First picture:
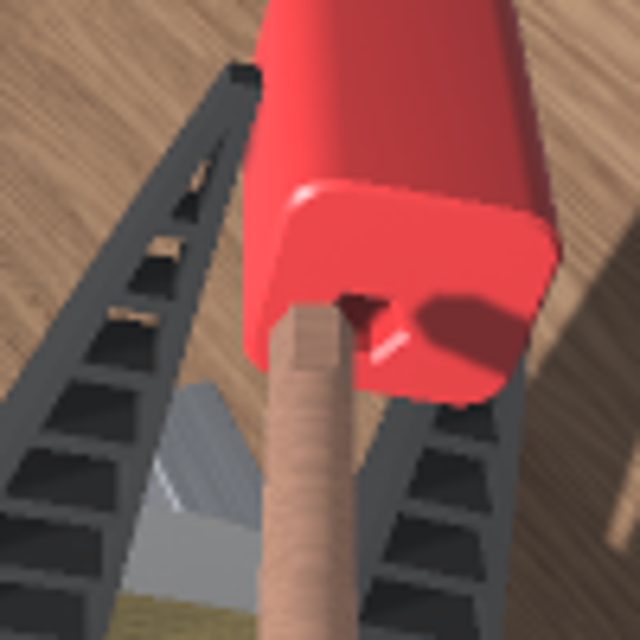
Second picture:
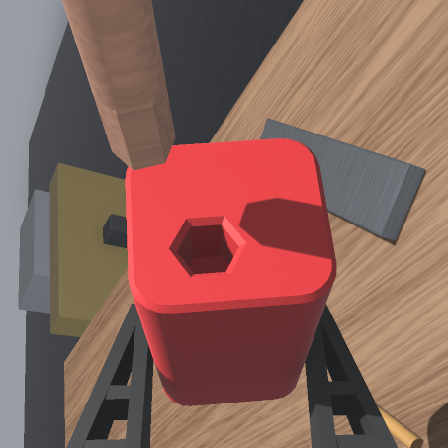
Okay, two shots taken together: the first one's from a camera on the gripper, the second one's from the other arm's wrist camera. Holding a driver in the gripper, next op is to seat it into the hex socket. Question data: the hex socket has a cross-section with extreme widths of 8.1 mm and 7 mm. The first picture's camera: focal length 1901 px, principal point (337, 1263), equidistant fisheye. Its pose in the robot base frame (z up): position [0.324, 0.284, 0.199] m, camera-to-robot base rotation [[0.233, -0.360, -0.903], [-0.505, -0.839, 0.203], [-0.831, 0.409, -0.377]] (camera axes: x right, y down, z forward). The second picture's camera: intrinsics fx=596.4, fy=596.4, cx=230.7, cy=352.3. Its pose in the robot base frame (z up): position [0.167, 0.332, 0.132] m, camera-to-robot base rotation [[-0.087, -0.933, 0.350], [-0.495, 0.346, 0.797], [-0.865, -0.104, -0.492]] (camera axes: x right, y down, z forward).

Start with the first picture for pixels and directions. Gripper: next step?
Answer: Tilt the driver's tail end 2° right, pivoting on its tip. Turn it 9° clockwise, as seen from its tail end. Move the driver 4.2 mm right and 9.1 mm farther from the camera. Then guide it straight in.
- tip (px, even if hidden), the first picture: (313, 328)
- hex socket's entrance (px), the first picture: (360, 328)
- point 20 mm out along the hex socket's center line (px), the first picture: (369, 472)
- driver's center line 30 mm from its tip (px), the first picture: (308, 570)
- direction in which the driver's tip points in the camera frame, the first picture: [0.01, -0.93, 0.37]
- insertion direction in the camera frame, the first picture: [-0.03, -0.93, 0.36]
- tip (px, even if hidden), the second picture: (144, 147)
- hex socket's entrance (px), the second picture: (207, 245)
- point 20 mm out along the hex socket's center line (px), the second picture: (202, 138)
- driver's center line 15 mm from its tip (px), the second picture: (117, 38)
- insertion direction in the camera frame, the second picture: [-0.01, 0.35, 0.94]
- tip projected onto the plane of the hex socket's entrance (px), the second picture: (154, 199)
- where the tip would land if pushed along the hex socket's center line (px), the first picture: (310, 259)
